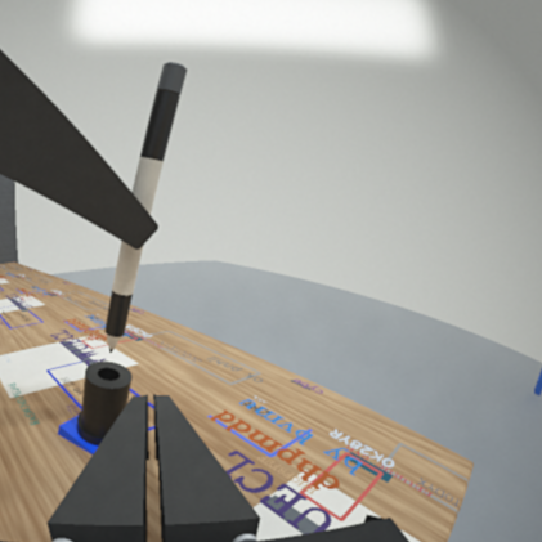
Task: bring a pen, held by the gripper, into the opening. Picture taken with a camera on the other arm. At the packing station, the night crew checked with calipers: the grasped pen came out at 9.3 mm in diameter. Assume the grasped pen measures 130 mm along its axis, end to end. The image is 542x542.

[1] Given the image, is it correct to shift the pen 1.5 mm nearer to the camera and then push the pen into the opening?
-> Yes. It's already straight, so go ahead.
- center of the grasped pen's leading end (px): [110, 352]
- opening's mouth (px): [108, 374]
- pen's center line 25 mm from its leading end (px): [119, 305]

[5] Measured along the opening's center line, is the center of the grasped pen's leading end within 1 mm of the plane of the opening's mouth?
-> no
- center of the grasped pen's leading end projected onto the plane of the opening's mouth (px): [107, 372]
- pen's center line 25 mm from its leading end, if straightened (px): [117, 304]
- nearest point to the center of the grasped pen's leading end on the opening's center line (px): [111, 354]
